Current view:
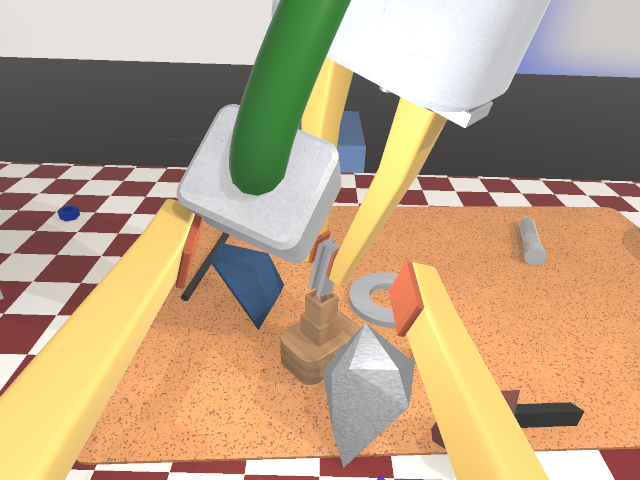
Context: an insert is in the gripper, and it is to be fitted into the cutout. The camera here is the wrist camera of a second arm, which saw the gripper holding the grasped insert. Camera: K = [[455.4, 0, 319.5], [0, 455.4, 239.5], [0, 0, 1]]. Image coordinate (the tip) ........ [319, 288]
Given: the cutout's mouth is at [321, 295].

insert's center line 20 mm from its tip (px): [326, 266]
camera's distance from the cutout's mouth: 27.8 cm
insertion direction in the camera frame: [-0.03, 0.85, 0.53]
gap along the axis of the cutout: 3.5 mm
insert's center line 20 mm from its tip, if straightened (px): [320, 261]
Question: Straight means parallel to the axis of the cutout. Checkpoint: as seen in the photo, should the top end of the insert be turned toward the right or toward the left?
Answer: left
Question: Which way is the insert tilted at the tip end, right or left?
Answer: Left
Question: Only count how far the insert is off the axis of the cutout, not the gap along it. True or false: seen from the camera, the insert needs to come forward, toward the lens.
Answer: True
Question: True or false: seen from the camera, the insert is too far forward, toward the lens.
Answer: False
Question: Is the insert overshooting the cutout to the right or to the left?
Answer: left
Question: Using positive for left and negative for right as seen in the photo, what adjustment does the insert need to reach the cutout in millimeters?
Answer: -1.4 mm
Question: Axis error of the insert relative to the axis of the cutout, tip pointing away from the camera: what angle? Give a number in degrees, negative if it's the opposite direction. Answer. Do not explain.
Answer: 11
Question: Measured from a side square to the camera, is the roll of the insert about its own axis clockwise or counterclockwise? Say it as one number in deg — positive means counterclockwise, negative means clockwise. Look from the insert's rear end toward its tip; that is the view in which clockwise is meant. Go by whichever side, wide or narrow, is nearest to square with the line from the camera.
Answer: -35
